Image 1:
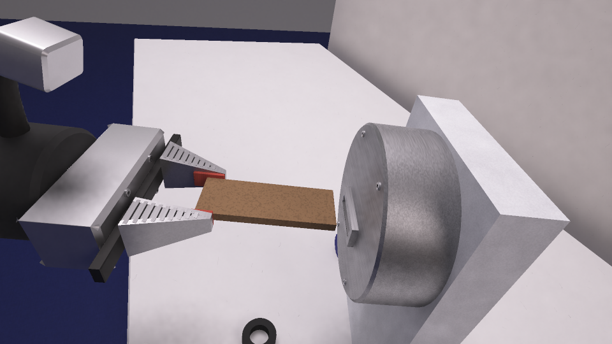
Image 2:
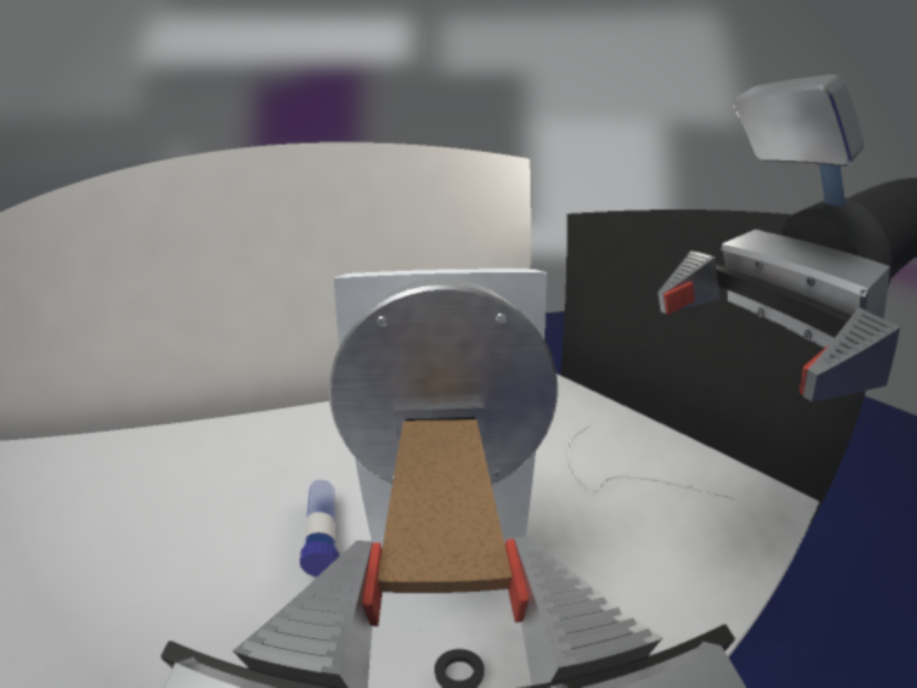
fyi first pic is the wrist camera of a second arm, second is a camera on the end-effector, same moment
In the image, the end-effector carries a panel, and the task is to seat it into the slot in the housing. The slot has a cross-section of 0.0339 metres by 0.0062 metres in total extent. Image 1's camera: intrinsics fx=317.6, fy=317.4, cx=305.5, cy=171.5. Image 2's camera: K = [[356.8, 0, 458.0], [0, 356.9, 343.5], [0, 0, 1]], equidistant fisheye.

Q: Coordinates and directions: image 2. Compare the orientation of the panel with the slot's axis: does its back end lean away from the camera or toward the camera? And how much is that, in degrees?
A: 0°
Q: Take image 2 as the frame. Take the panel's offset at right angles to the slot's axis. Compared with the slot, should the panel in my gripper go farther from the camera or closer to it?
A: It should go farther from the camera.
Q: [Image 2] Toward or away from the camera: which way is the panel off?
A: Toward the camera
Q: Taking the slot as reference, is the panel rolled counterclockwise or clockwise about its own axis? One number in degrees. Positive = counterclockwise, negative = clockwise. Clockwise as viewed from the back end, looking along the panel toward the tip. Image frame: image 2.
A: -1
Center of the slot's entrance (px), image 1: (345, 214)
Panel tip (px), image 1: (334, 209)
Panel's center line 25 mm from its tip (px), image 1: (297, 205)
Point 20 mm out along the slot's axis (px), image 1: (316, 211)
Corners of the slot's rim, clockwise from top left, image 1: (344, 194), (349, 229), (347, 236), (342, 201)
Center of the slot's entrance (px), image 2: (439, 424)
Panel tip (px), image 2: (440, 425)
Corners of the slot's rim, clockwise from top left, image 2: (404, 419), (474, 417), (474, 428), (405, 430)
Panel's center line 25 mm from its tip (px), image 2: (440, 455)
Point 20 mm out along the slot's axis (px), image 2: (440, 445)
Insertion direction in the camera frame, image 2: [-0.06, -0.27, 0.96]
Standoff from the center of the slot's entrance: 8.9 mm
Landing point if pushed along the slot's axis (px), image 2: (439, 417)
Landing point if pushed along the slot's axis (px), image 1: (346, 210)
